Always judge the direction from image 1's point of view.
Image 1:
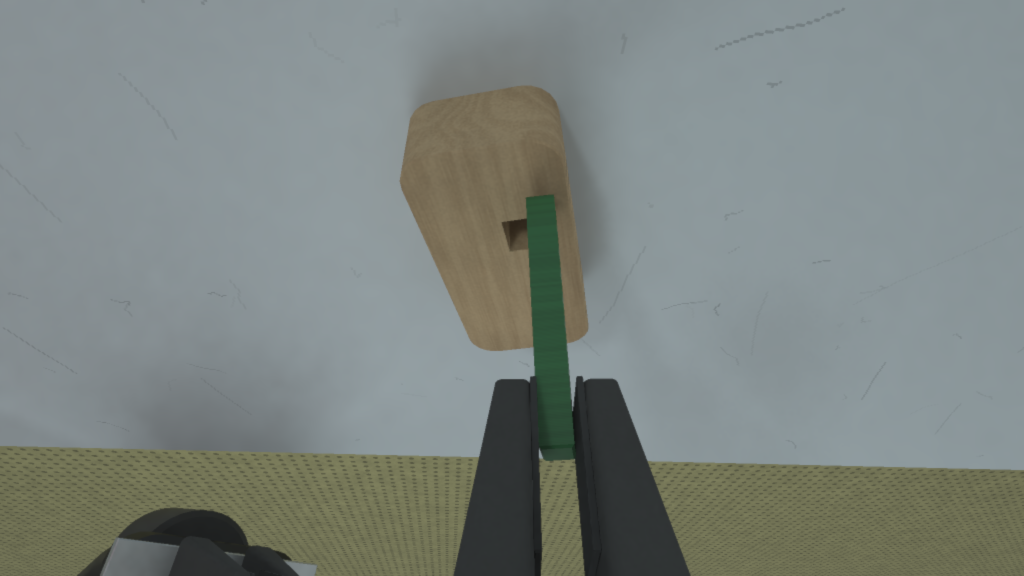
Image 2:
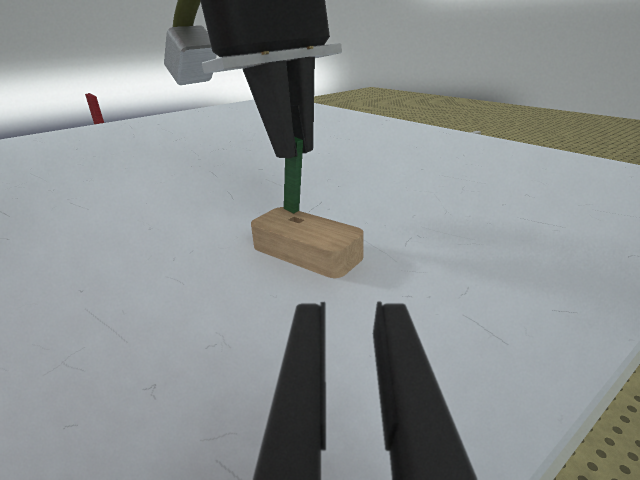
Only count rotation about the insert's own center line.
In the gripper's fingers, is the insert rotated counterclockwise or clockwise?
counterclockwise
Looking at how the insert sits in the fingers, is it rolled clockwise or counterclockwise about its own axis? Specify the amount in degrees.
counterclockwise, 7 deg
